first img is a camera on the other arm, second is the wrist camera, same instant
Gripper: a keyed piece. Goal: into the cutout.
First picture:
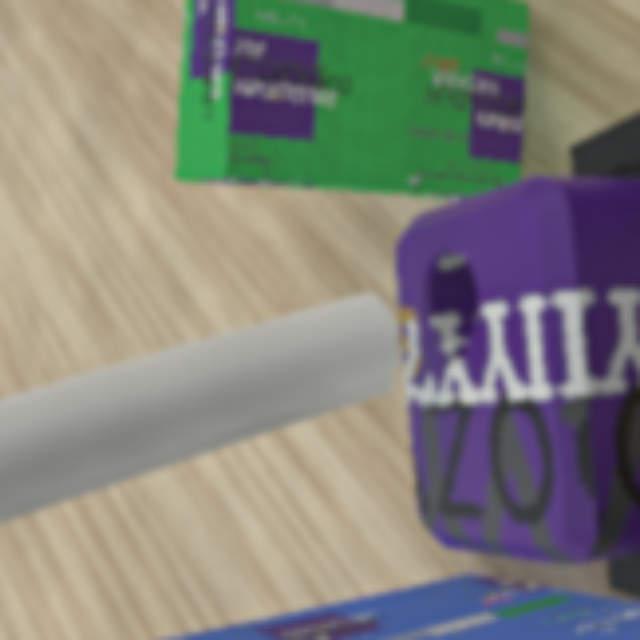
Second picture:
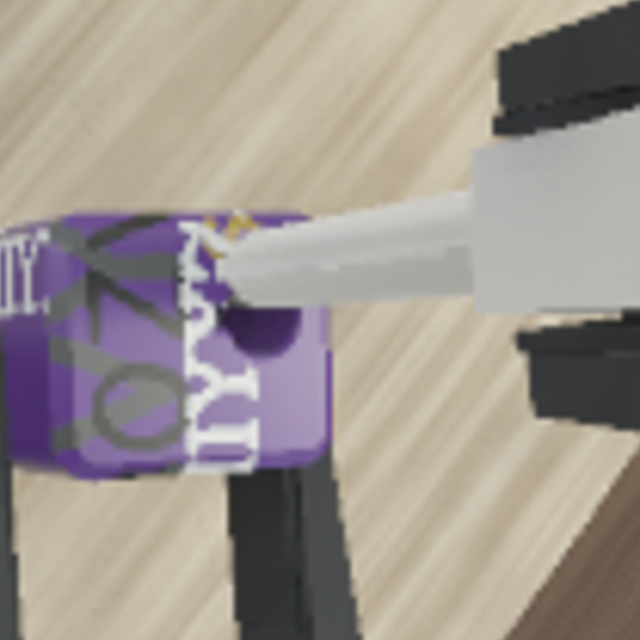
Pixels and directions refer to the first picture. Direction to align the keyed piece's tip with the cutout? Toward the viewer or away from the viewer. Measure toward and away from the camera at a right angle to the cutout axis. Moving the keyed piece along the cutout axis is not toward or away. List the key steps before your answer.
The first picture: leading end at (377, 335), cutout at (449, 299)
The second picture: leading end at (264, 269), cutout at (263, 316)
Let g be the gap along the axis, d the offset away from the first picture's camera, and s the offset downward in the first picture
s ≈ 2.7 mm
In the first picture it looks 6.3 mm out along the axis: 0.84 g + 0.54 d - 0.01 s = 6.3
In the second picture it looks -4.4 mm across the axis (down is positive): -1.0 d - 0.08 s = -4.4
Solving: g = 4.8 mm, d = 4.2 mm
Final answer: toward
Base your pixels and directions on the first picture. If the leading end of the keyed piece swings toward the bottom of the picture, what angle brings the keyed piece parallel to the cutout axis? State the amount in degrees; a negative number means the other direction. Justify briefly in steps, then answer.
Leading end at (377, 335)
30 mm back along its center line: (47, 437)
If it were straight, that would be at (32, 360)
The difference has a component of 77.2 px toward the bottom of the picture
At about 13.33 px/mm, that's 77.2 / 13.33 = 5.8 mm
Its back end leans asin(5.8 / 30) = 11° that way, so its leading end points toward the top of the picture
Final answer: 11
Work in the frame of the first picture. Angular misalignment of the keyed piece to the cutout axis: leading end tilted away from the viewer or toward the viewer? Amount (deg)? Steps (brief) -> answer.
If it were straight, the keyed piece would be seen about 61° from end-on
It's seen about 61° from end-on
Its back end leans 61 - 61 = 0°
Final answer: 0 deg
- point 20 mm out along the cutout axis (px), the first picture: (230, 311)
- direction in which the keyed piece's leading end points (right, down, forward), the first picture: [0.78, -0.29, 0.56]
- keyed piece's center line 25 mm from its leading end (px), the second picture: (356, 257)
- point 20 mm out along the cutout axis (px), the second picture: (371, 310)
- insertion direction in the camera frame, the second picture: [-0.55, 0.02, 0.84]
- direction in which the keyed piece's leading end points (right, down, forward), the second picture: [-0.38, 0.01, 0.93]
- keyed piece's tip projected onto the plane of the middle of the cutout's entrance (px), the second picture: (240, 272)
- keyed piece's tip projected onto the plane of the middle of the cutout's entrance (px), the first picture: (425, 332)
